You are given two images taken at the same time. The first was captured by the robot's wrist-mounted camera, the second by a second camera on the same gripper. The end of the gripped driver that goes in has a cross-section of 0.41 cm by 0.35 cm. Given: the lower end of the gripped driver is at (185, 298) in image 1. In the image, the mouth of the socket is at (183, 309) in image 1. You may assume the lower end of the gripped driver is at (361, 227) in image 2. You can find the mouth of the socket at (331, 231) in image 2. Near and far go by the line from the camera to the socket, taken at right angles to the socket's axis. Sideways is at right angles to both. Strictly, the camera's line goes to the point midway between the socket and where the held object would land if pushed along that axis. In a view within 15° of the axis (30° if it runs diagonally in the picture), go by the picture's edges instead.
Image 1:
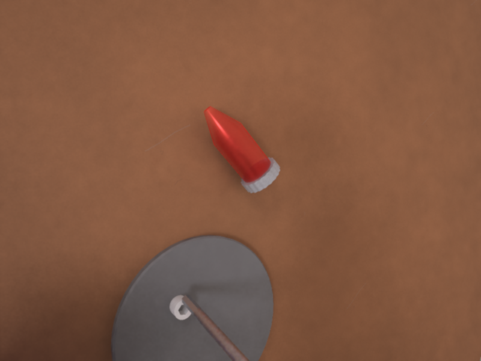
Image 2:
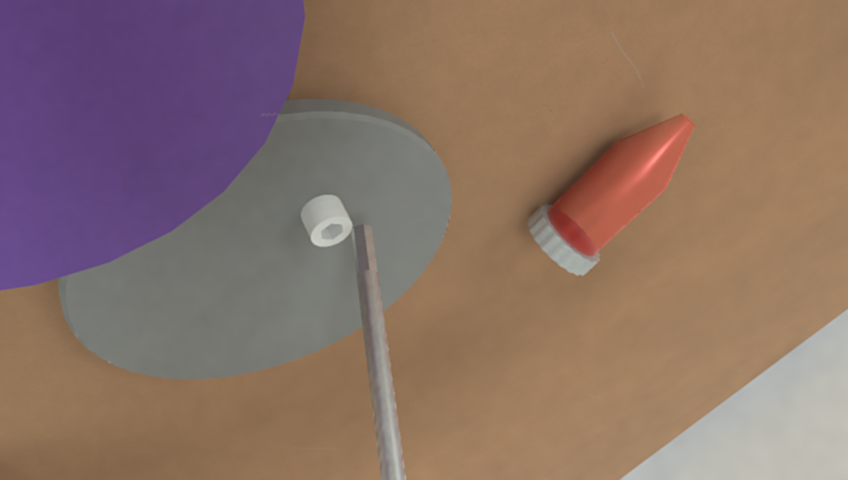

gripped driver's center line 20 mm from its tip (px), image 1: (211, 328)
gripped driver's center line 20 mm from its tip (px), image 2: (373, 325)
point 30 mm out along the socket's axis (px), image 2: (394, 360)
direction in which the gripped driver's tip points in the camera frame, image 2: [-0.15, -0.88, 0.45]
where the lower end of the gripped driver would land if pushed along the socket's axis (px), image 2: (357, 221)
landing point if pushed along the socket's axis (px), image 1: (183, 296)

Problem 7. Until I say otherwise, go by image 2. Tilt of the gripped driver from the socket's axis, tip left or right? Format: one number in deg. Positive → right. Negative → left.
+17

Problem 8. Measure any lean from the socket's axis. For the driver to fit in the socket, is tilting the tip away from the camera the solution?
Yes

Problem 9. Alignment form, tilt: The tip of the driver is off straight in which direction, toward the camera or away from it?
The tip is off straight by 7° toward the camera.

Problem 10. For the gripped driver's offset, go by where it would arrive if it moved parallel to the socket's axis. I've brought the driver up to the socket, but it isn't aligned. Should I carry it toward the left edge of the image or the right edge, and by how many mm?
The left edge, 5.4 mm

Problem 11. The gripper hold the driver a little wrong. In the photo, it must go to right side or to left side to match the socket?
Left side
